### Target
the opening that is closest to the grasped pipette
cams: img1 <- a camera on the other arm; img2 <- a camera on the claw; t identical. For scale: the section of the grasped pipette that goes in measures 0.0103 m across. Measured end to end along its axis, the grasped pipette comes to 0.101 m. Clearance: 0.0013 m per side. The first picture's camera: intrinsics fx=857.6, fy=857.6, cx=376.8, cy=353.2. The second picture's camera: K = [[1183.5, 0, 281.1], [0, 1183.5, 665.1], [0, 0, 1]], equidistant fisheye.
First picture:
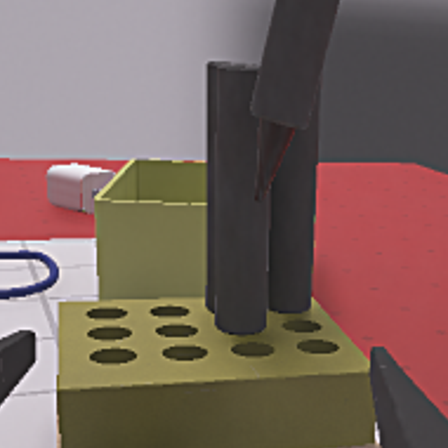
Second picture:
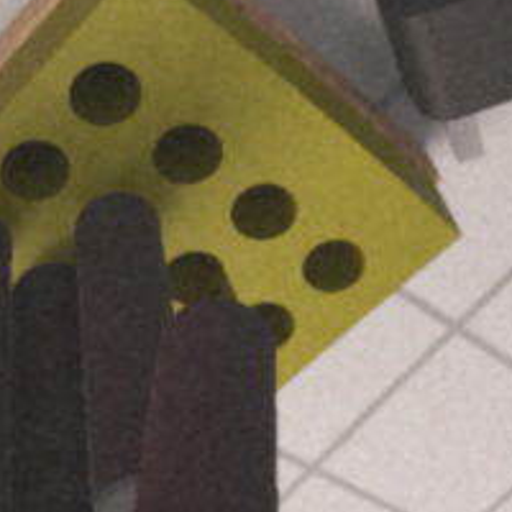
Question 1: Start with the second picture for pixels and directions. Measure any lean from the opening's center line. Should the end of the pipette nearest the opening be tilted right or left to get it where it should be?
left

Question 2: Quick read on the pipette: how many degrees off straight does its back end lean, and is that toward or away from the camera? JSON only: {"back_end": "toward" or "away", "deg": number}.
{"back_end": "toward", "deg": 10}

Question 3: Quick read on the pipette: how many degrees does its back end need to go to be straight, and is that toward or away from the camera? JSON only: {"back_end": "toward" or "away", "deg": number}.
{"back_end": "away", "deg": 10}

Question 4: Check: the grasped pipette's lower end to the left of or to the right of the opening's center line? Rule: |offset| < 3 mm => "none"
none

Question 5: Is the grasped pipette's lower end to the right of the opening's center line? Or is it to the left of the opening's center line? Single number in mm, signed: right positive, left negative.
+1.1
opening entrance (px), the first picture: (253, 349)
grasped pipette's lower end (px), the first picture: (258, 201)
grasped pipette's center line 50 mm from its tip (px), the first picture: (304, 15)
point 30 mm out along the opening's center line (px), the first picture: (255, 250)
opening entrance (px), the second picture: (188, 154)
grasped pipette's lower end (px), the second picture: (222, 279)
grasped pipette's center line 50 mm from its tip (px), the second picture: (209, 459)
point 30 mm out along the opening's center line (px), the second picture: (206, 238)
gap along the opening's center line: 44.2 mm
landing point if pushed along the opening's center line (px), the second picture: (192, 148)
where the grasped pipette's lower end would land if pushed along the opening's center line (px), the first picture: (255, 351)

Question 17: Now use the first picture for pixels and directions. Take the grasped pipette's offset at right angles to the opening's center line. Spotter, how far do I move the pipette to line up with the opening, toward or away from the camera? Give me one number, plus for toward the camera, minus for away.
-1.5 mm

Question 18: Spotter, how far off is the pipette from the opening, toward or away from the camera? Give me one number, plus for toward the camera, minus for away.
+1.5 mm
